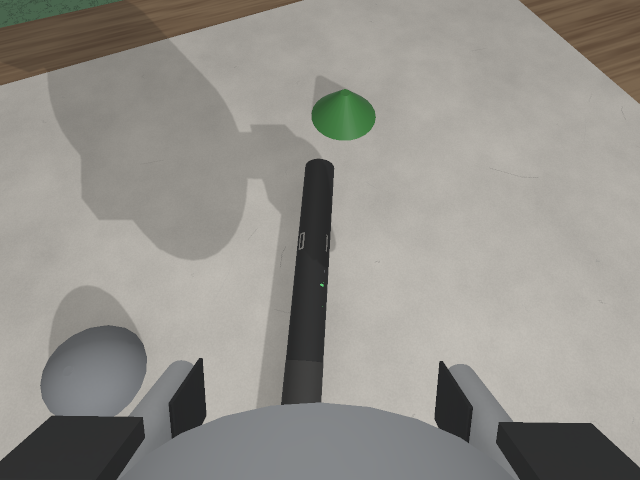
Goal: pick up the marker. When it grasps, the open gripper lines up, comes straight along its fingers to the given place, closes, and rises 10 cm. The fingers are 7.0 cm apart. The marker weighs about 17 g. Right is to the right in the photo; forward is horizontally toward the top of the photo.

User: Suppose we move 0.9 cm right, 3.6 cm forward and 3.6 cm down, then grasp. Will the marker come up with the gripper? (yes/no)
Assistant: yes
